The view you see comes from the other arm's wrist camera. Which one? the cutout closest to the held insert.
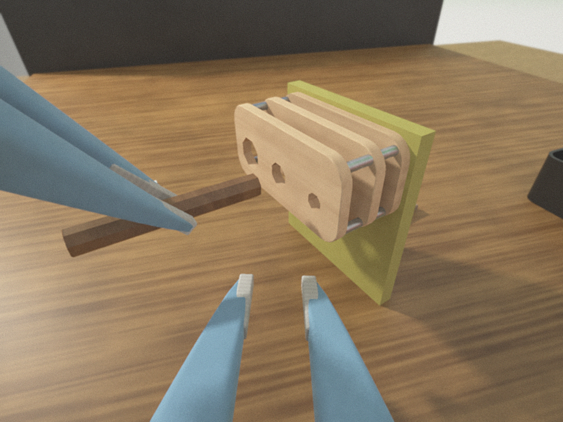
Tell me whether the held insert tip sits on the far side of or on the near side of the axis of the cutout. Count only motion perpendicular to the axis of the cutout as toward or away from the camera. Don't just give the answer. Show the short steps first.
Tip at (255, 184), cutout at (278, 175)
Gap along the axis ≈ 15.3 mm
Pushed straight in, it lands at (281, 175)
Its miss has a component of 2.4 px to the near side
Scale that way ≈ 0.87 px/mm
Offset = 2.4 / 0.87 = 2.8 mm
=> Near side
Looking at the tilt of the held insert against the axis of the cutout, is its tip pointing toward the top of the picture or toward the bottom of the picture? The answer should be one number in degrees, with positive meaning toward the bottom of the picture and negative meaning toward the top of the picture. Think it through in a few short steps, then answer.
Tip at (255, 184)
50 mm back along its center line: (156, 215)
If it were straight, that would be at (157, 219)
The difference has a component of 3.5 px toward the top of the picture
At about 2.29 px/mm, that's 3.5 / 2.29 = 1.5 mm
Its tail end leans asin(1.5 / 50) = 2° that way, so its tip points toward the bottom of the picture
=> +2
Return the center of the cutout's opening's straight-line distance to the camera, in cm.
17.7 cm
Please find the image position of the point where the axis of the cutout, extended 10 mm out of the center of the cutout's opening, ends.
(262, 180)
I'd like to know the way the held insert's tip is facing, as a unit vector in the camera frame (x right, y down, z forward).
[0.84, -0.31, 0.45]
